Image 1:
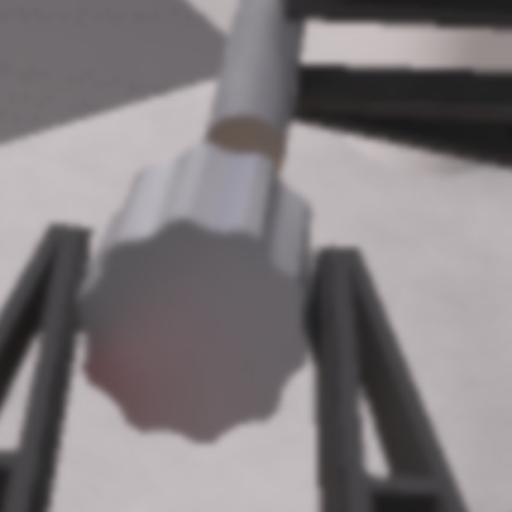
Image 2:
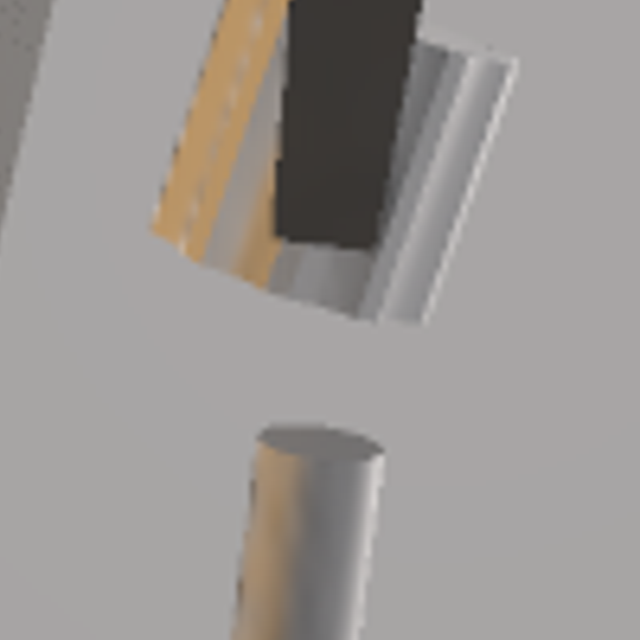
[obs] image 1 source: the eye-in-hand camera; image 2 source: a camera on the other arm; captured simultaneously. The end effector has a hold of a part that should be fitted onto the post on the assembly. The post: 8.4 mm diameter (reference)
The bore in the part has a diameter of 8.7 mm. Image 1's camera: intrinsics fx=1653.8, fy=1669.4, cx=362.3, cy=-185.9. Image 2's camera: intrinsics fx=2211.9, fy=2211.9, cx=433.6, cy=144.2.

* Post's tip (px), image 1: (243,152)
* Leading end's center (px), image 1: (213,245)
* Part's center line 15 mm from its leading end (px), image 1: (195,318)
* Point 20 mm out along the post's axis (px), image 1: (218,274)
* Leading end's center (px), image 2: (291,269)
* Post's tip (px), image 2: (320,442)
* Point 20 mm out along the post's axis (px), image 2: (360,144)
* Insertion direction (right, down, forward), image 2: [-0.14, 0.98, 0.12]
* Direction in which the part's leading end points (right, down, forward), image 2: [-0.33, 0.94, 0.11]
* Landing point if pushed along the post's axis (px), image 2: (270,431)
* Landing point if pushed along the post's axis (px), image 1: (227,180)

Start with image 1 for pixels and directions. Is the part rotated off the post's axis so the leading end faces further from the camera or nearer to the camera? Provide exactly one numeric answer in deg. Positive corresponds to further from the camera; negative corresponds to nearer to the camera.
11

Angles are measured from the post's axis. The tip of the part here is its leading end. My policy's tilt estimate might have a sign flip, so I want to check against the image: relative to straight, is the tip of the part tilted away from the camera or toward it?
The tip is tilted away from the camera.

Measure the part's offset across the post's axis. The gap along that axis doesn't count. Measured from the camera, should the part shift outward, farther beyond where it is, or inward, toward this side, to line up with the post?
Inward

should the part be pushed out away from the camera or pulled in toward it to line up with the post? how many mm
pulled in toward the camera, 3 mm

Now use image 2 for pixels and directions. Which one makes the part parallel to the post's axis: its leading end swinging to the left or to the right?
Right
